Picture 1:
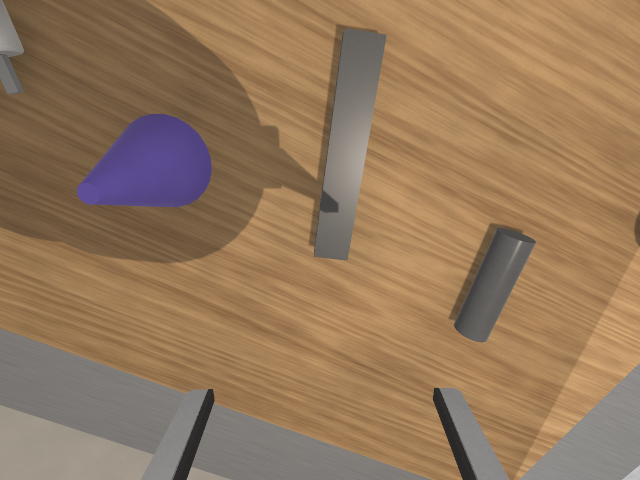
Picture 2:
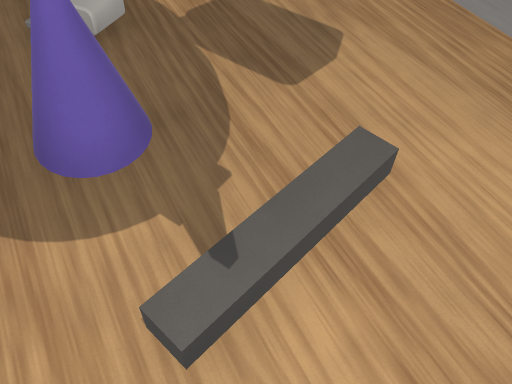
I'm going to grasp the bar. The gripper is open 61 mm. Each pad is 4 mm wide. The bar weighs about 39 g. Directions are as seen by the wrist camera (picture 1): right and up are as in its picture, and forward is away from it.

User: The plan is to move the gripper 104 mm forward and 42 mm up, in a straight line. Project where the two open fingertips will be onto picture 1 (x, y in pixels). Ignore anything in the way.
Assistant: (269, 242) and (375, 241)

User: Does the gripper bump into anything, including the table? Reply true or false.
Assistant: false

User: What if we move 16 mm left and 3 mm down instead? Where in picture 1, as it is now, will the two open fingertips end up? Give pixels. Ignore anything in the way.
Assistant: (157, 404) and (376, 403)

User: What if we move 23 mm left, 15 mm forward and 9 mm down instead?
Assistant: (158, 401) and (347, 400)
